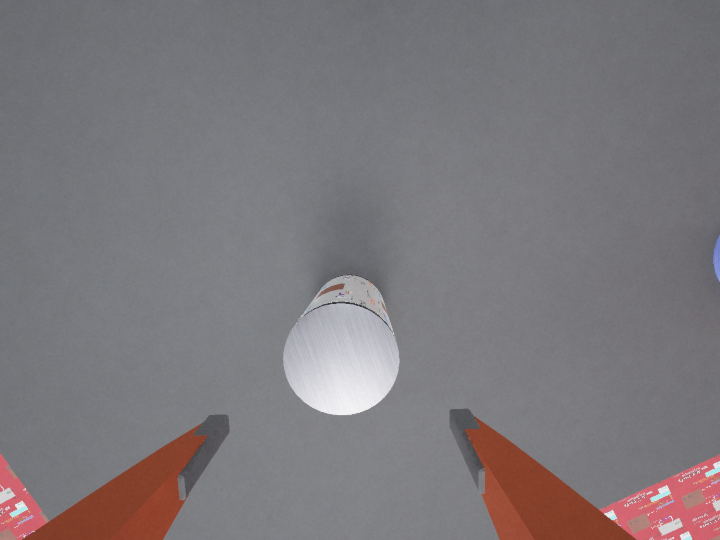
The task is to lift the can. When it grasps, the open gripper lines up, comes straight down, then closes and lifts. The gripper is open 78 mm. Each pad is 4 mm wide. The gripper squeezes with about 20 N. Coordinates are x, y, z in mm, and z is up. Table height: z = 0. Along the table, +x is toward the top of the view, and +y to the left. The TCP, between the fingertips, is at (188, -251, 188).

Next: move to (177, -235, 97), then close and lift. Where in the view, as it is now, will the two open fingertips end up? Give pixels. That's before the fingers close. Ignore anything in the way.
(264, 354) and (384, 351)

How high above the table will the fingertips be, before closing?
97 mm

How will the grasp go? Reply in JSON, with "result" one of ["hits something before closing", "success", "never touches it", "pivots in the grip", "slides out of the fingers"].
{"result": "hits something before closing"}

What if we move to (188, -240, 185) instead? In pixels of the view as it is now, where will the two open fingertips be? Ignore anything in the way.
(202, 418) and (415, 413)

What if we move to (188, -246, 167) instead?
(238, 392) and (422, 388)

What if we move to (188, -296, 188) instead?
(354, 423) and (574, 418)

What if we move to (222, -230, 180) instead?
(178, 324) and (388, 318)
